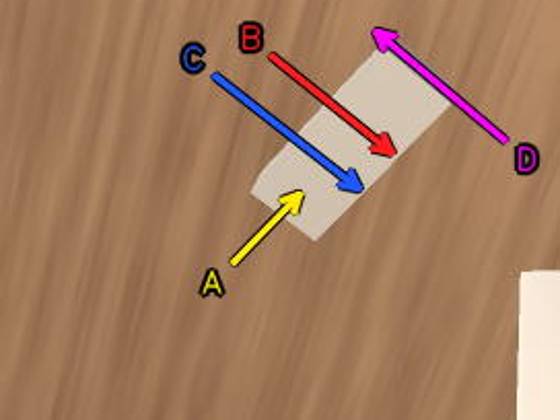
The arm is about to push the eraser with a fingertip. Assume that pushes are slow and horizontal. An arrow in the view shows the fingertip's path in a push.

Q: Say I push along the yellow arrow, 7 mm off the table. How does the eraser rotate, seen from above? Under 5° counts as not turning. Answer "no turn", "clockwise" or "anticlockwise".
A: no turn
